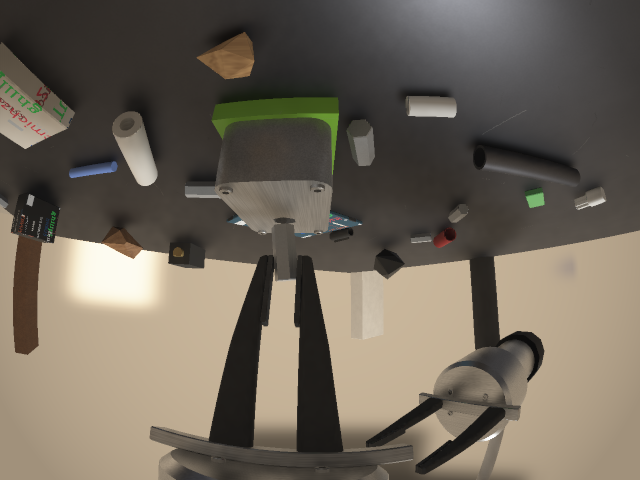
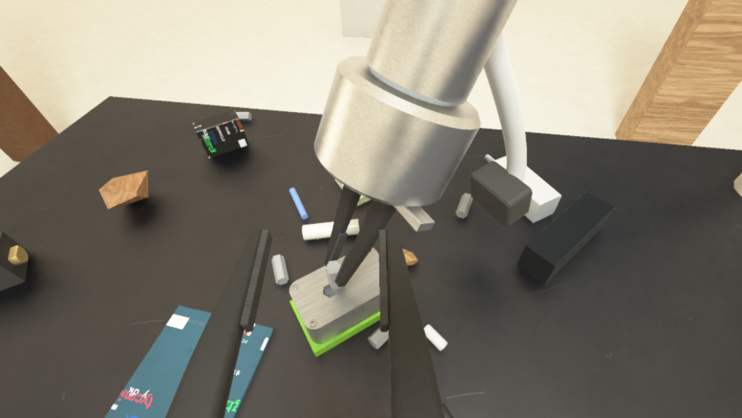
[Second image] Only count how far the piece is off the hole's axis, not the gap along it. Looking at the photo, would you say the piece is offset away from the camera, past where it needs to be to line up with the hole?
Yes
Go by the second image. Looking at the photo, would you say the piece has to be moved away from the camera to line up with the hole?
No
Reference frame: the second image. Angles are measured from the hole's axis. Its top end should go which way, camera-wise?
Away from the camera.
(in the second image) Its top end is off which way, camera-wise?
Toward the camera.
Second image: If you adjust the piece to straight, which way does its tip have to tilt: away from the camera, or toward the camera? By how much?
Toward the camera, 5.7 degrees
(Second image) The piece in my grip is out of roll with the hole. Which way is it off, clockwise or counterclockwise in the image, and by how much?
Clockwise, by 23.4°.
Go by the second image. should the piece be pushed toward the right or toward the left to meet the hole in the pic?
toward the left
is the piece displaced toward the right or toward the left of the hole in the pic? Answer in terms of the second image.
toward the right
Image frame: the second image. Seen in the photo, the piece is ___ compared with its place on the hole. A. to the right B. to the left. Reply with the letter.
A
